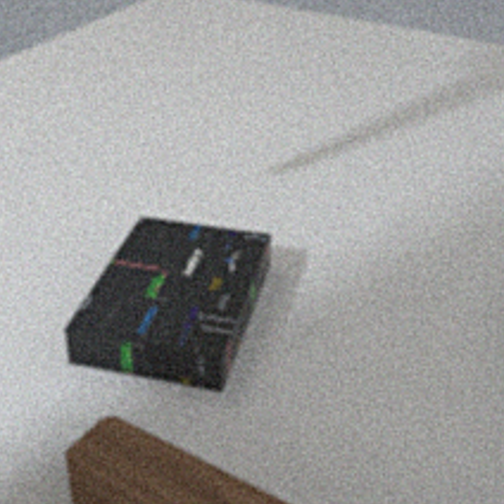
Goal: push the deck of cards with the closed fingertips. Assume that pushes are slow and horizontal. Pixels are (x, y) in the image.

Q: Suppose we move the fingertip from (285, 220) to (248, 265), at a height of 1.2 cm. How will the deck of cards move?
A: It slides, and turns clockwise by about 10° (seen from above).
